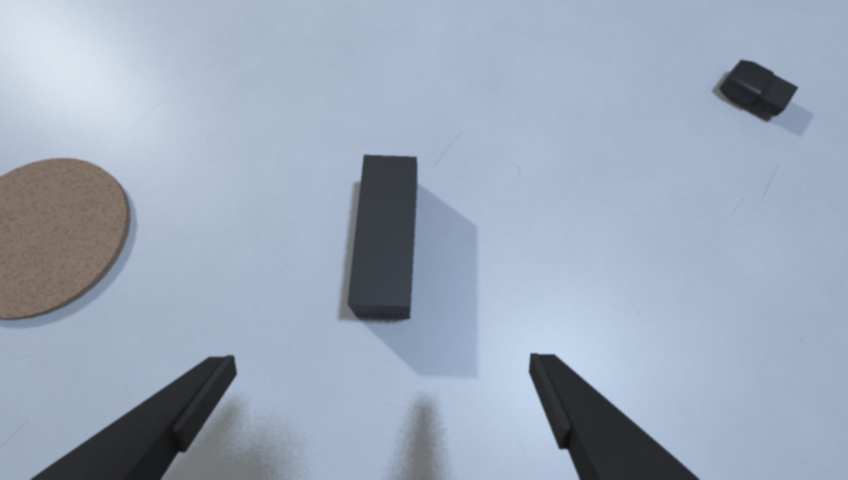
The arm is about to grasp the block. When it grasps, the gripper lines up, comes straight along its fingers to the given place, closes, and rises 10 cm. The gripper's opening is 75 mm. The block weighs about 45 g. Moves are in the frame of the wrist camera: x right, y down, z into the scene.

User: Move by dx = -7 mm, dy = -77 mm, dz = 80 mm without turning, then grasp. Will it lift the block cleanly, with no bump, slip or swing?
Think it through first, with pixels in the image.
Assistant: Open fingertips: (298, 137) and (468, 137)
Their height above the table: 46 mm
Way in: clear.
Between the pads: nothing. They close 28 mm to the side of it.
Answer: No

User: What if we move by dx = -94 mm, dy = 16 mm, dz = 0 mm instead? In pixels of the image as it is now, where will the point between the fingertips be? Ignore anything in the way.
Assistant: (16, 426)

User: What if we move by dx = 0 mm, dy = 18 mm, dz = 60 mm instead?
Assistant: (396, 365)

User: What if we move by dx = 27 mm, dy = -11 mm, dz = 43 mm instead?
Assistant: (470, 298)

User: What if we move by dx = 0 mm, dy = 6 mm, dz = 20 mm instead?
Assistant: (389, 363)

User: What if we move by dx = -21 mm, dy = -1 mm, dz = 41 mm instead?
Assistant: (334, 327)

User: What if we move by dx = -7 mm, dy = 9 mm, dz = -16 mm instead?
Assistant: (345, 424)

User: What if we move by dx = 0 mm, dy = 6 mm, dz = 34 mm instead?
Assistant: (392, 351)

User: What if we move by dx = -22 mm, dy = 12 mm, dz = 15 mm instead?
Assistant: (313, 390)
